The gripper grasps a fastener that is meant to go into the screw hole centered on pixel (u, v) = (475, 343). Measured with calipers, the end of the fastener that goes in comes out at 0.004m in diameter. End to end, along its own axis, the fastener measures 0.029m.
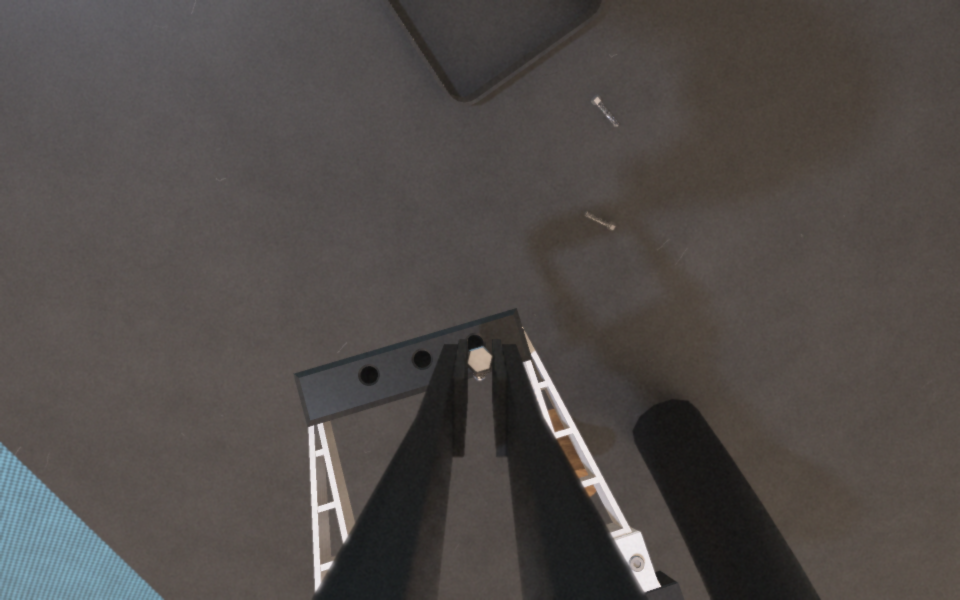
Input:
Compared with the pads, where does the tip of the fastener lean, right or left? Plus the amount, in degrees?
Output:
0°

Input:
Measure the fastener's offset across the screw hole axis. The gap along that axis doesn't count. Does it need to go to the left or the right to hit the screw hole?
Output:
left

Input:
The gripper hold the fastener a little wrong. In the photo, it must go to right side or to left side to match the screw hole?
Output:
Left side

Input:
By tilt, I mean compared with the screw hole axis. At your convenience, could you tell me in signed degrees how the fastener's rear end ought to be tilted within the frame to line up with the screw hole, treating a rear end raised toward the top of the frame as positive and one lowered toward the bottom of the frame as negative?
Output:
-8°

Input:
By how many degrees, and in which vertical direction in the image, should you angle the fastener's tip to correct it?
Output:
8° up

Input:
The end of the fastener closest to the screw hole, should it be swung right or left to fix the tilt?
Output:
It should be swung left.

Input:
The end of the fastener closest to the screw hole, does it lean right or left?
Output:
It leans right.

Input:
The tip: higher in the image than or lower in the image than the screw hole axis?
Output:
Lower

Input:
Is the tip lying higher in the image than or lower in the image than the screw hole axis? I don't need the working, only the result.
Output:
Lower
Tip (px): [479, 374]
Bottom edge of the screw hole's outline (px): [475, 352]
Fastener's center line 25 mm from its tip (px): [479, 362]
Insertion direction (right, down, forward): [-0.04, 0.11, 0.99]
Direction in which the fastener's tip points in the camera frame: [0.00, 0.25, 0.97]

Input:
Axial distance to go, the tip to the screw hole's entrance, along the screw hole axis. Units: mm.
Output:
Hard to tell when looking along the axis: roughly 0 to 13 mm. A look from the side would help.
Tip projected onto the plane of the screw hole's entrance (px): [479, 374]
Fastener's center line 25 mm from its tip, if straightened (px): [483, 376]
